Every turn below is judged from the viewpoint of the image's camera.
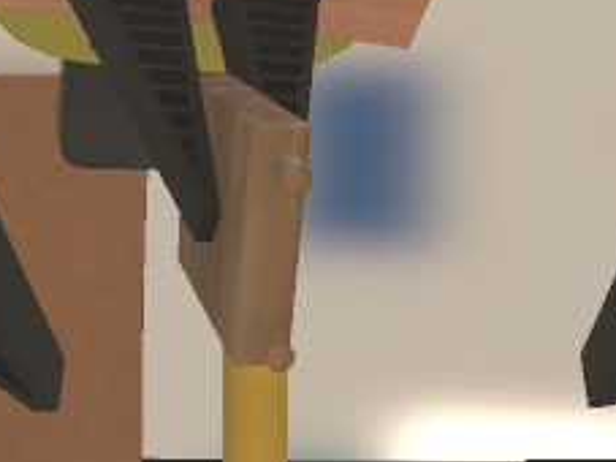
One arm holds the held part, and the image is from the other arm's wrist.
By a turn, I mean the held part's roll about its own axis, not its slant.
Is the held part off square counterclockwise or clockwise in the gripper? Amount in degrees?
counterclockwise, 4°
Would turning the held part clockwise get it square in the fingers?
yes
